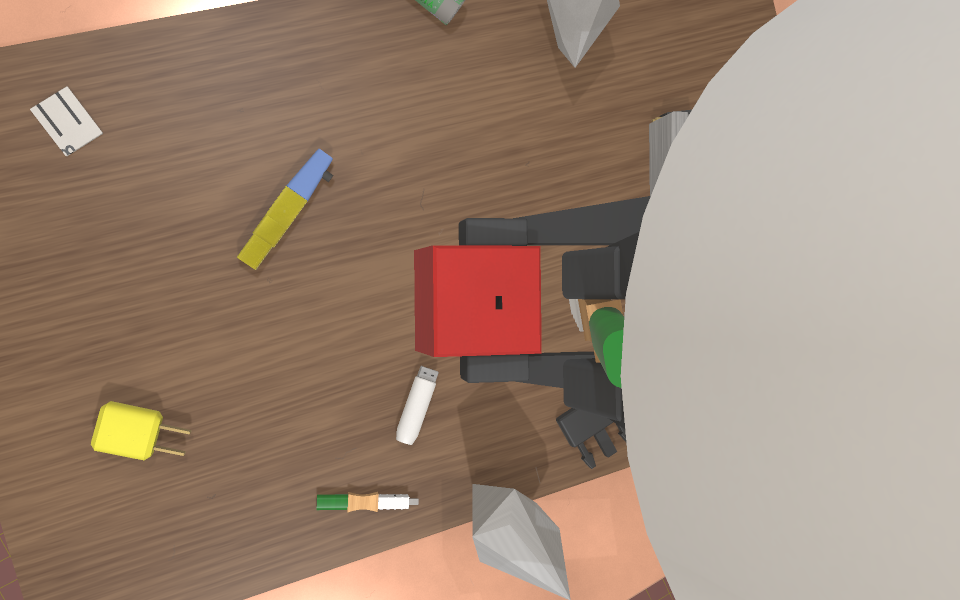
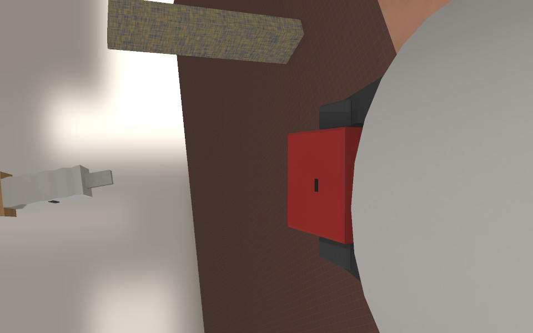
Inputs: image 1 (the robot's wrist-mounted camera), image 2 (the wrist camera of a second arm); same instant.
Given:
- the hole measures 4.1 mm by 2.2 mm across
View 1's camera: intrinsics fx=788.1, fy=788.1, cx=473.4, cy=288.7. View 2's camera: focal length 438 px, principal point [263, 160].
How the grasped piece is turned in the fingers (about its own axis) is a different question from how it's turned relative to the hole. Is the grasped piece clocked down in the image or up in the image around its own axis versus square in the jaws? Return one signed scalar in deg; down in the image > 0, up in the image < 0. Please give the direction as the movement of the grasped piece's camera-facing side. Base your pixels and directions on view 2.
-10
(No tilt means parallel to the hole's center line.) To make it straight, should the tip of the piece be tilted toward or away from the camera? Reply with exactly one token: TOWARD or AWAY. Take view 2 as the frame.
AWAY
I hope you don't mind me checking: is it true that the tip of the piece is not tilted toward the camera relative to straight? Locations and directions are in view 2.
No
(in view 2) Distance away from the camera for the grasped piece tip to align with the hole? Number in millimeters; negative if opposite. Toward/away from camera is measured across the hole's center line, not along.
0.8
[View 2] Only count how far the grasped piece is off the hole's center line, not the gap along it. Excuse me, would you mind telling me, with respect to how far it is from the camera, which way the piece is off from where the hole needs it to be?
Too near the camera
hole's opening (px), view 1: [498, 302]
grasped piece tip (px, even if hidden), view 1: [582, 290]
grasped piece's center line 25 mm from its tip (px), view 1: [595, 311]
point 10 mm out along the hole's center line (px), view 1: [509, 303]
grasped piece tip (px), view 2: [111, 177]
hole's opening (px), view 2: [316, 185]
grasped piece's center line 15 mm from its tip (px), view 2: [51, 187]
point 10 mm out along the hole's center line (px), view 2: [288, 185]
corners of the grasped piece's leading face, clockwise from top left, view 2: [110, 169], [111, 170], [113, 184], [111, 183]
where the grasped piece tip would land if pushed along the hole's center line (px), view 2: [317, 174]
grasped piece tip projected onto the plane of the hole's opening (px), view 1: [500, 291]
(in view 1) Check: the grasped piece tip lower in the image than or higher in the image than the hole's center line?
higher
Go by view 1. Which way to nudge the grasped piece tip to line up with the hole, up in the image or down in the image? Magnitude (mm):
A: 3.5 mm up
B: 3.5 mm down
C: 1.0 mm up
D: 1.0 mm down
B
